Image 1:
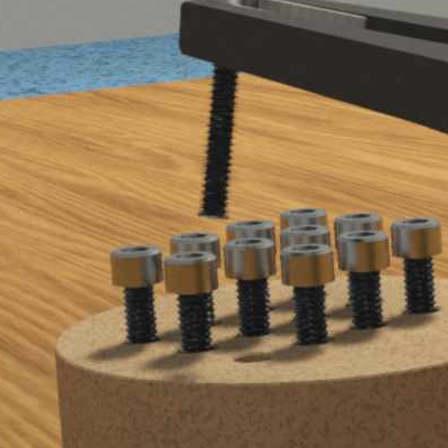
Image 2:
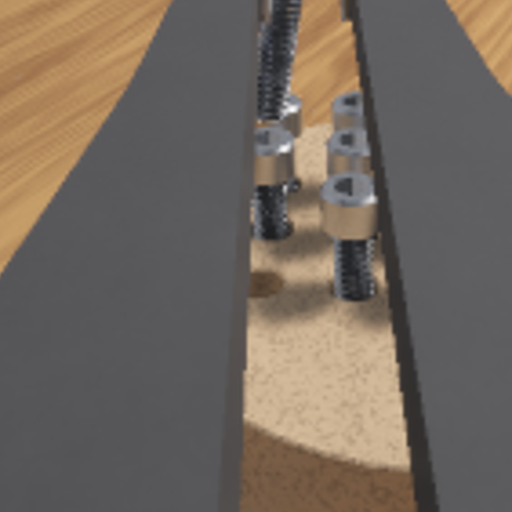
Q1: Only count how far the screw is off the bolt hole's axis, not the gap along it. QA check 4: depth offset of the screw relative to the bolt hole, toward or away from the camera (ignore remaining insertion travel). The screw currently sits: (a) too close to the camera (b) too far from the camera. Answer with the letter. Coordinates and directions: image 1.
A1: b

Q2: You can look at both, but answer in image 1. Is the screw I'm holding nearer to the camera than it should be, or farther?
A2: It's farther than it should be.

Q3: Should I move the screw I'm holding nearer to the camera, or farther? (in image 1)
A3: I should move it nearer.

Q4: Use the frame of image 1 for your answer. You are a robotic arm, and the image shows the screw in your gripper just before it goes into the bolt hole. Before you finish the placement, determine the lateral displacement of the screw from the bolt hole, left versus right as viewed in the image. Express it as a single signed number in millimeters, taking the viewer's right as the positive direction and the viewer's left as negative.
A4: -5.3 mm

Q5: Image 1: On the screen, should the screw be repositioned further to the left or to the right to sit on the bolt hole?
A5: It should be repositioned further to the right.

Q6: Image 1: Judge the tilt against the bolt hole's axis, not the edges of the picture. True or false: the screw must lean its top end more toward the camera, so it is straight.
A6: True

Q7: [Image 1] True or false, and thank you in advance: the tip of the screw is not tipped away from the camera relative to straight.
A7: True

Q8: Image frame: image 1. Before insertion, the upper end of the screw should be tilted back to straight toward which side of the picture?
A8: Left

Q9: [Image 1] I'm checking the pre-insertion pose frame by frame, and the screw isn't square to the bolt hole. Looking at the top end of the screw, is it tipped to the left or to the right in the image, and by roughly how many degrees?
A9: To the right, about 9°

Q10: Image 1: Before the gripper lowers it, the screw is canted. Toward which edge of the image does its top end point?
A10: Right
